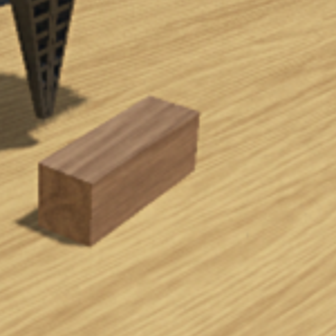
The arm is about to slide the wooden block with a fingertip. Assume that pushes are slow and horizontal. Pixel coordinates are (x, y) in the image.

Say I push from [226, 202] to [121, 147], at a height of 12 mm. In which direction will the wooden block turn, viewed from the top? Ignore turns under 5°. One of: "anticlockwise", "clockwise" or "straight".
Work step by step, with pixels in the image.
In the image, it goes mostly left.
The center of mass is at [121, 166].
The push's line passes above the center of mass.
Pushing left, above the center of mass, turns it counterclockwise.
Answer: anticlockwise
